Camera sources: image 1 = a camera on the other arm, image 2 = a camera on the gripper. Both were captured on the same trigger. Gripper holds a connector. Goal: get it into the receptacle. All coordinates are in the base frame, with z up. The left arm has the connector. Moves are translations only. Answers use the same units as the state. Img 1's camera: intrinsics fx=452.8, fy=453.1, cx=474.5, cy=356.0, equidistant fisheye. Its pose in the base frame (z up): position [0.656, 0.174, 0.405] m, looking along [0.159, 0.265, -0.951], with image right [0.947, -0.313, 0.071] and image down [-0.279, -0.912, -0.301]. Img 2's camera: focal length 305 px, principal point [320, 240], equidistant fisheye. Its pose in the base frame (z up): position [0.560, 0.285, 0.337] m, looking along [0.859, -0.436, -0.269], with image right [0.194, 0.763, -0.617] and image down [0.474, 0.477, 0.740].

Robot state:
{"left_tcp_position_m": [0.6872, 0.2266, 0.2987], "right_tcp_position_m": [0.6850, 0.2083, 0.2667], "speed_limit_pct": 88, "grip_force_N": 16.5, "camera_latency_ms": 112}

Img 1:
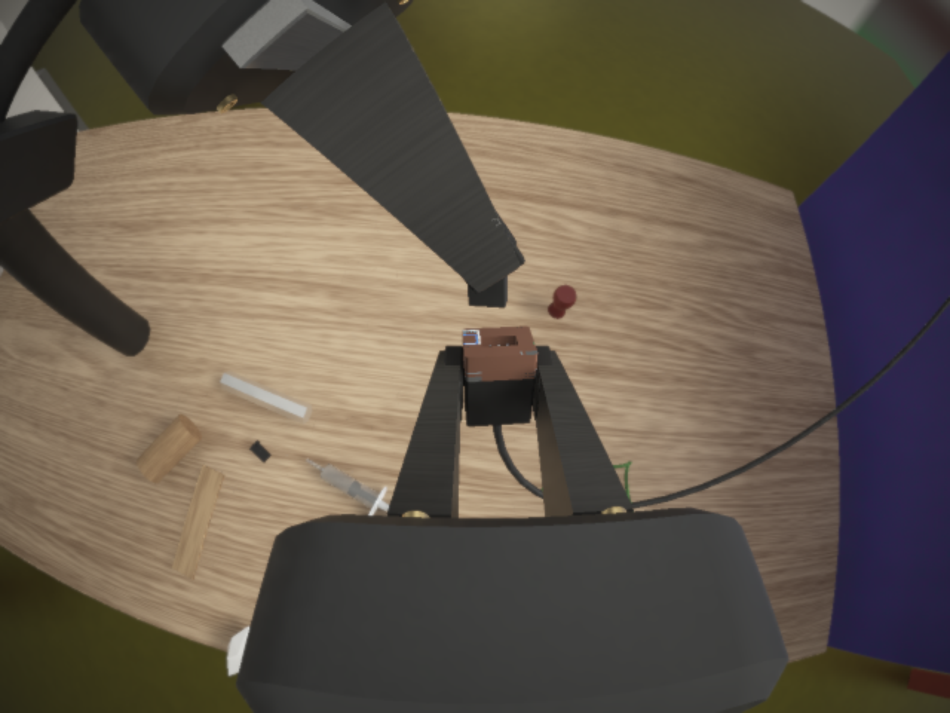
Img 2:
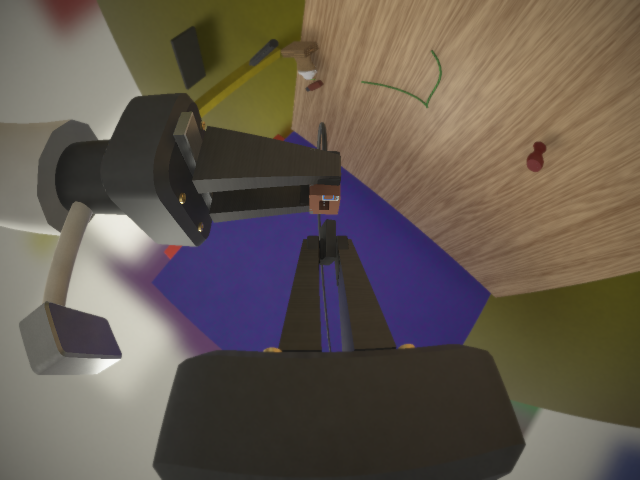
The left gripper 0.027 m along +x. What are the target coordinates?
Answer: [0.7142, 0.2266, 0.2987]
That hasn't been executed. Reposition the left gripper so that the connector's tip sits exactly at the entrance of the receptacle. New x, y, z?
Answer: [0.6883, 0.2176, 0.2904]
